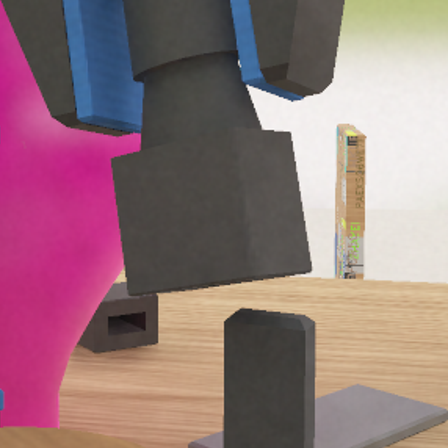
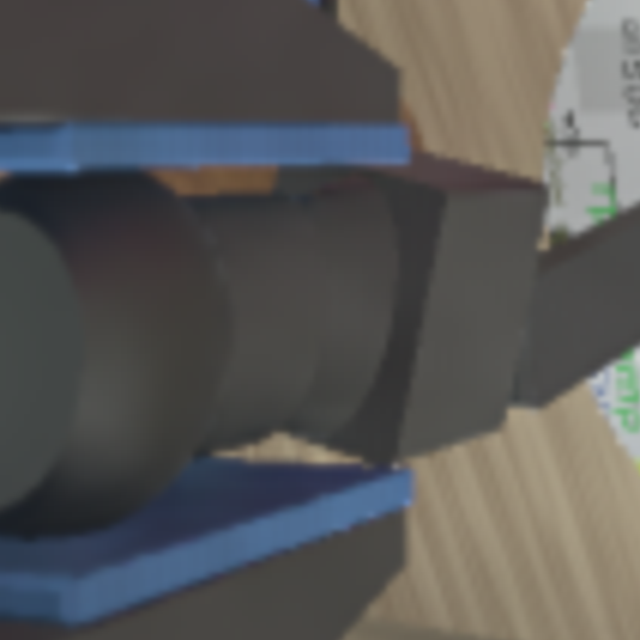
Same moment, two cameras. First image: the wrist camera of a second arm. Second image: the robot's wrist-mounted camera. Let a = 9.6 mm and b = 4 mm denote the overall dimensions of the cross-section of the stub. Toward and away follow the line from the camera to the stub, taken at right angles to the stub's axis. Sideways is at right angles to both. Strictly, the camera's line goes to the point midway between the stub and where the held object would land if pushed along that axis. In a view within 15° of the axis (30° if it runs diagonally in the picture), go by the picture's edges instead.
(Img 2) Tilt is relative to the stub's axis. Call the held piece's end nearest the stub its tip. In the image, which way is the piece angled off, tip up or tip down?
Tip down

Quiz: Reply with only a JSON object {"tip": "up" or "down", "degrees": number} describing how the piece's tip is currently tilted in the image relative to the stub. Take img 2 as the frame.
{"tip": "down", "degrees": 8}

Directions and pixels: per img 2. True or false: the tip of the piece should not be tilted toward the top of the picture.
False

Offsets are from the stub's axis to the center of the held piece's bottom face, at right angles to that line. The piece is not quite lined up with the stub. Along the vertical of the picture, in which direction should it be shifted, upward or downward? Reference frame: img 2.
Downward

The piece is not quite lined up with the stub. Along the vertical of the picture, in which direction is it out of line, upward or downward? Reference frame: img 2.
Upward

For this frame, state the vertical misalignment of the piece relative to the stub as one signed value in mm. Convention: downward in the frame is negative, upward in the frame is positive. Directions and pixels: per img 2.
+6 mm

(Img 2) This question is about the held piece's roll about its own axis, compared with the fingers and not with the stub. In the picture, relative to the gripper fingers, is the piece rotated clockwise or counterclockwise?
It's rotated clockwise.

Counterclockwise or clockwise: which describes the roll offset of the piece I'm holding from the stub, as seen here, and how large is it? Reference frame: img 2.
Clockwise, 13°.

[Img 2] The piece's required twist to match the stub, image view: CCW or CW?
CCW

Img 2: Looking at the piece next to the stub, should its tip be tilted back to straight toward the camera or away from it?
Its tip should be tilted back toward the camera.

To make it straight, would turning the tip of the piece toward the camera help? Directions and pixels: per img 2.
Yes

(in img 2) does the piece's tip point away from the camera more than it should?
yes
